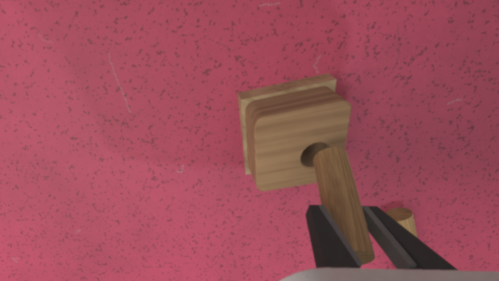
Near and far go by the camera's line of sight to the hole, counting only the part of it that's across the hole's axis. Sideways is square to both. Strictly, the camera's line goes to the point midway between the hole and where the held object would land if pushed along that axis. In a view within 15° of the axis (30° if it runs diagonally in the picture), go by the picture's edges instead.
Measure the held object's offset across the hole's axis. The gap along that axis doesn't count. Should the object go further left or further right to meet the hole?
left
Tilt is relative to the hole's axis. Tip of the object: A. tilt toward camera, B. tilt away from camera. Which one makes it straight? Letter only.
B
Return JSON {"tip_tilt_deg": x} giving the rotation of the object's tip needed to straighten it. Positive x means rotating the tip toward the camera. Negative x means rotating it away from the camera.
{"tip_tilt_deg": -8}
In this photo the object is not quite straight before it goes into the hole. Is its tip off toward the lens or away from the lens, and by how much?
Toward the lens, 8°
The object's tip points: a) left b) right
b
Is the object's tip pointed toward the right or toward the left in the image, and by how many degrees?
Toward the right, 18°
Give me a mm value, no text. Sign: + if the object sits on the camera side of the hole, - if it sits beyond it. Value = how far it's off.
4
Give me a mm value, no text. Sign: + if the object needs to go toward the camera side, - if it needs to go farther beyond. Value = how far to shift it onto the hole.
-4
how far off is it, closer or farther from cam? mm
closer, 4 mm
